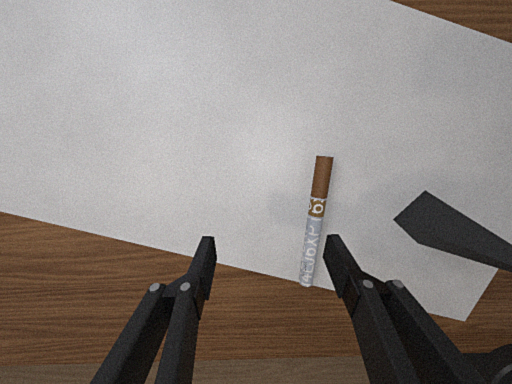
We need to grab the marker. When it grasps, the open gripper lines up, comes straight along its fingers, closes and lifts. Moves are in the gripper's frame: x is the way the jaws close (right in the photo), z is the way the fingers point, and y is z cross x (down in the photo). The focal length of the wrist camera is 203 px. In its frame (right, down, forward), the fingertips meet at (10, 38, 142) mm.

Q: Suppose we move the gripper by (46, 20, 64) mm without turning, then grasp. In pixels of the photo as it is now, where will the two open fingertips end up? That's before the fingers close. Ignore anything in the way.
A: (273, 215) and (347, 214)

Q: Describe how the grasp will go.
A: It's held firmly, and lifts cleanly.

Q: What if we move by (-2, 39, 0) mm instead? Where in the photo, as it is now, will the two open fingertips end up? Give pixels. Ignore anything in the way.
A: (218, 283) and (314, 282)

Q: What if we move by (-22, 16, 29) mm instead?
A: (198, 237) and (286, 236)

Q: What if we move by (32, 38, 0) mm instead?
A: (261, 282) and (357, 281)

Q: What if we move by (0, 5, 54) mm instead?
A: (225, 210) and (306, 209)
